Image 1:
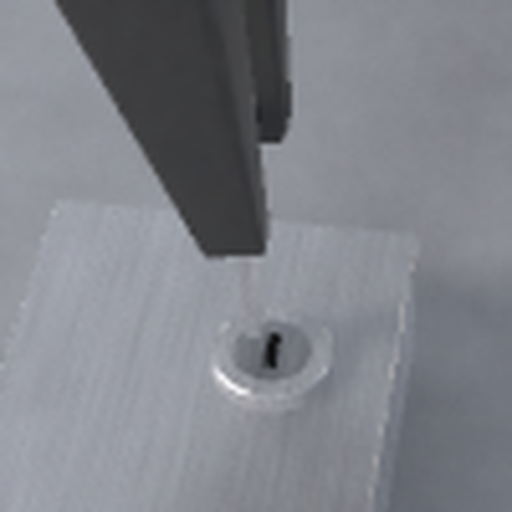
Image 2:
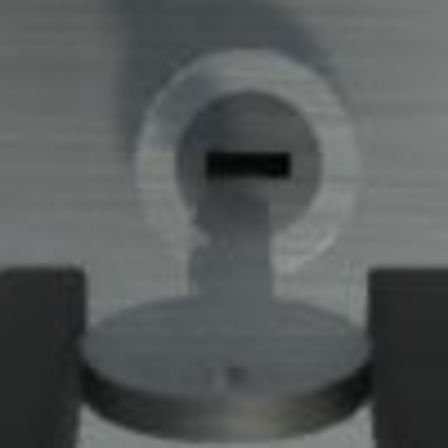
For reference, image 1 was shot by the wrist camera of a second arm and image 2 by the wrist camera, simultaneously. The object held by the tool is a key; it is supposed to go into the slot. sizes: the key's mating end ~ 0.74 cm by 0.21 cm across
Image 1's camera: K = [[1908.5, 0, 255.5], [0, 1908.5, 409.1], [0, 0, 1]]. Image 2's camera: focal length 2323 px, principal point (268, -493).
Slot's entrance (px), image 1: (272, 350)
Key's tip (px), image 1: (255, 333)
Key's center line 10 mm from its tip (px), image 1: (251, 291)
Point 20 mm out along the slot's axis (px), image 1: (268, 269)
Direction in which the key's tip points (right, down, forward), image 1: [0.06, 0.66, 0.75]
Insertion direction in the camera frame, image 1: [0.04, 0.63, 0.78]
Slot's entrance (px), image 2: (248, 164)
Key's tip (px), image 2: (227, 203)
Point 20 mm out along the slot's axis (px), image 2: (258, 226)
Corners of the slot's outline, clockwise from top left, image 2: (207, 150), (291, 153), (289, 178), (206, 176)
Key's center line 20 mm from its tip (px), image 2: (226, 278)
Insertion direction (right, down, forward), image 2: [-0.05, 0.03, 1.00]
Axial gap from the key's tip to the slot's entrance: 2 mm
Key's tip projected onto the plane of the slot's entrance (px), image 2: (226, 198)
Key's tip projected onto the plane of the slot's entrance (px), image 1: (256, 340)

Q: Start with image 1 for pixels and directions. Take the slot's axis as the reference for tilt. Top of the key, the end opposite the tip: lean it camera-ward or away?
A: Camera-ward

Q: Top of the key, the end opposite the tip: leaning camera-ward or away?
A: Away

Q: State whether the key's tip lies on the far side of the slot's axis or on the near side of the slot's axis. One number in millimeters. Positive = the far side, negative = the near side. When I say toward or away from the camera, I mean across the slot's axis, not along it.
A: 2

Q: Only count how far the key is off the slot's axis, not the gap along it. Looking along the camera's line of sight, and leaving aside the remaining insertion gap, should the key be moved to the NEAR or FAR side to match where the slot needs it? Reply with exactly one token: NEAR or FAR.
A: NEAR

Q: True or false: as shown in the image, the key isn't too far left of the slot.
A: False

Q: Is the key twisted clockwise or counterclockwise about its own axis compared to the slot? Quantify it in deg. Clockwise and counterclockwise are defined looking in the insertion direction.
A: Counterclockwise, 2°

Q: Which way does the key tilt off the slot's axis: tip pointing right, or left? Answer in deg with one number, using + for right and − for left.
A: 1

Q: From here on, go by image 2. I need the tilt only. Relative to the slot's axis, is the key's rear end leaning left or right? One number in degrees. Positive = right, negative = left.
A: -2

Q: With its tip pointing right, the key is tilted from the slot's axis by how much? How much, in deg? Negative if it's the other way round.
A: 2
